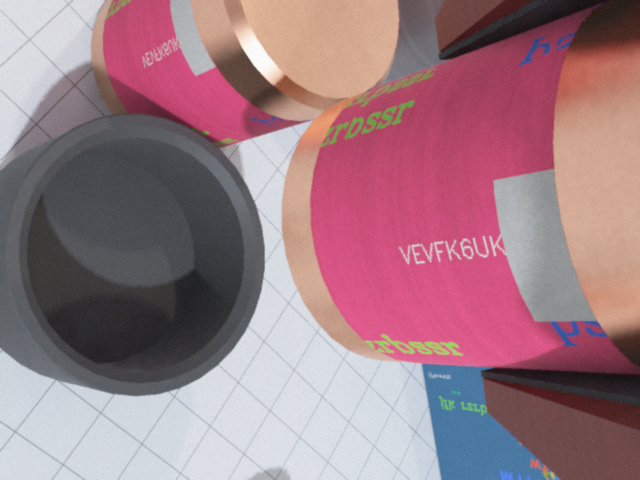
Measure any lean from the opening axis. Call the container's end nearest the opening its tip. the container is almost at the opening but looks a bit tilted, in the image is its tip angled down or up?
its tip is angled down.
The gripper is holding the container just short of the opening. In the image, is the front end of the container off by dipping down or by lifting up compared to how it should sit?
down
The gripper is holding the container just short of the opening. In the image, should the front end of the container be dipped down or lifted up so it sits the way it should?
up
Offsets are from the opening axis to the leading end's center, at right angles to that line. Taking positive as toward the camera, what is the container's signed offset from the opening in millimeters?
-19.5 mm
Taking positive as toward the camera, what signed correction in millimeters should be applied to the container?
+19.5 mm
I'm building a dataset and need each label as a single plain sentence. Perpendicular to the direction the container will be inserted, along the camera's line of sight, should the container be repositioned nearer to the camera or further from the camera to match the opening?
It should be repositioned nearer to the camera.
